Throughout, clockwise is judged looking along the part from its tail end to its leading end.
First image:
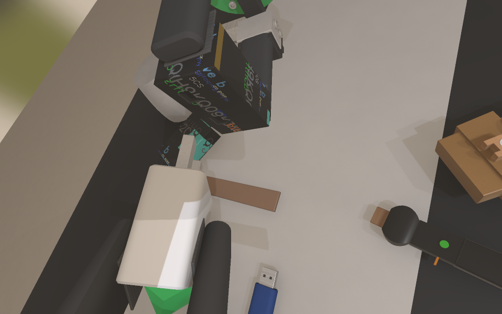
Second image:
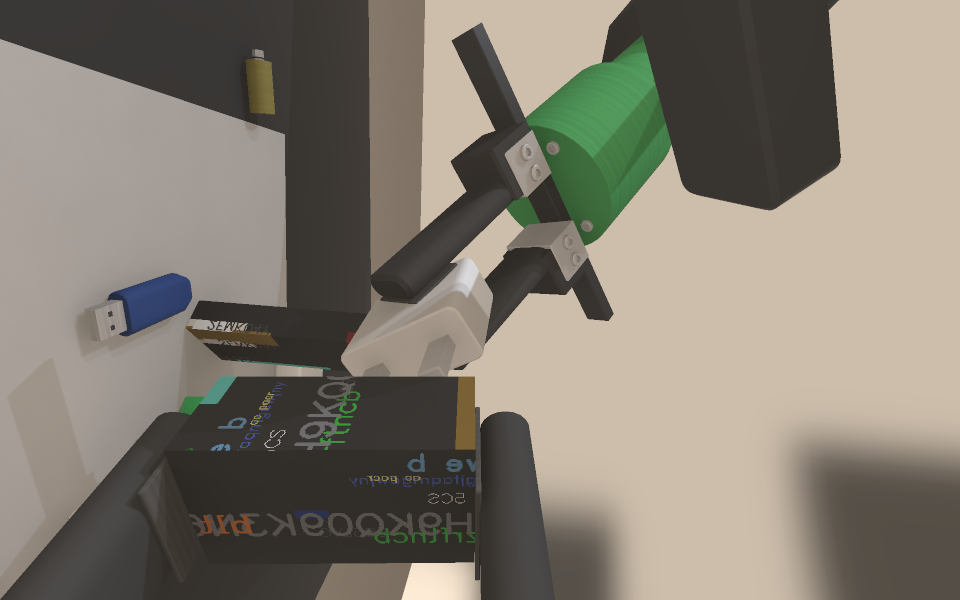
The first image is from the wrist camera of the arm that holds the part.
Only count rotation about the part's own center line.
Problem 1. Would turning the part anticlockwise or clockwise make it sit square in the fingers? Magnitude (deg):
2 degrees anticlockwise
